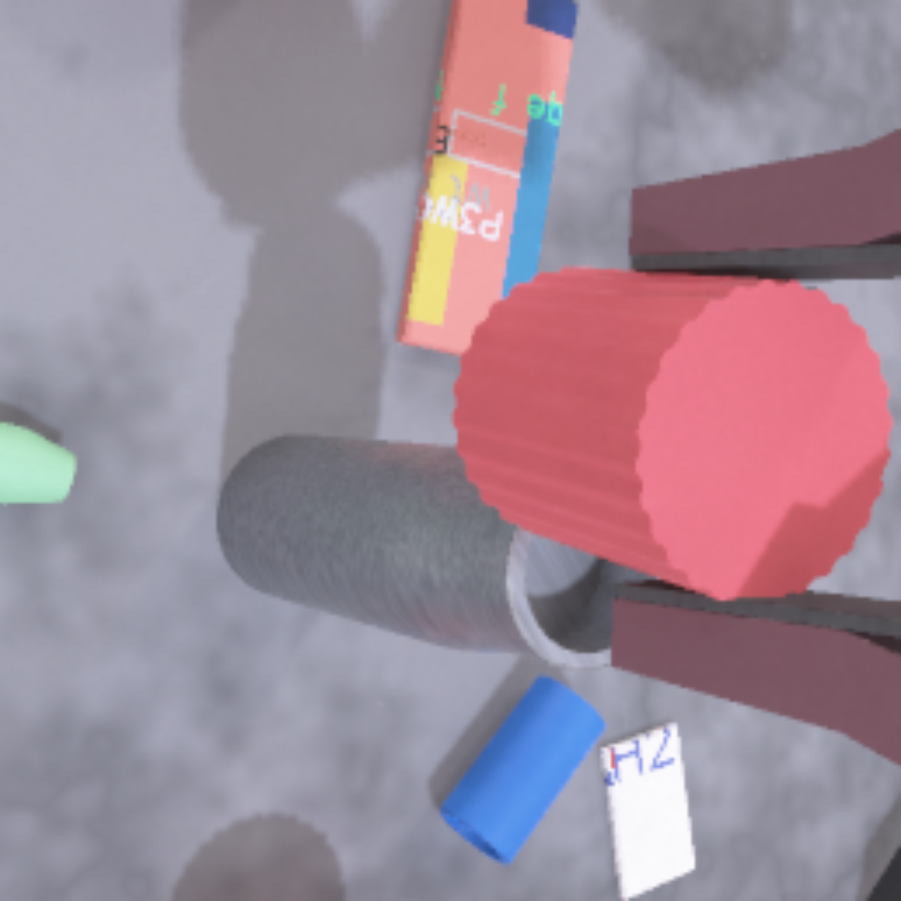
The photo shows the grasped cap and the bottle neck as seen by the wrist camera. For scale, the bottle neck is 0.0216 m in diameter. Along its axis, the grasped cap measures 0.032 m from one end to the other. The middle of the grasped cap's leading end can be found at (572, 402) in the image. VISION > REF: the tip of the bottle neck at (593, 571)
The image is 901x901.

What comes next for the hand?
Tilt the grasped cap's back end 6° toward the top of the picture, pivoting on its leading end. Move the grasped cap 17.3 mm toward the bottom of the picture and 9.8 mm further from the camera. Then slide it straight on.
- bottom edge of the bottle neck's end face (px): (583, 667)
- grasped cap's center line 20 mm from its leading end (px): (689, 426)
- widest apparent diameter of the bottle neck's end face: 193 px
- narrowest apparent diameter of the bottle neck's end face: 154 px
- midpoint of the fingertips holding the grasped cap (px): (661, 427)
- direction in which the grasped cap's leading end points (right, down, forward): [-0.53, -0.08, 0.85]

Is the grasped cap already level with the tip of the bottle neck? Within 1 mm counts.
no
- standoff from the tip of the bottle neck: 6.8 mm
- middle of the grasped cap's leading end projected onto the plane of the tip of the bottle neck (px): (535, 401)
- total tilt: 6°
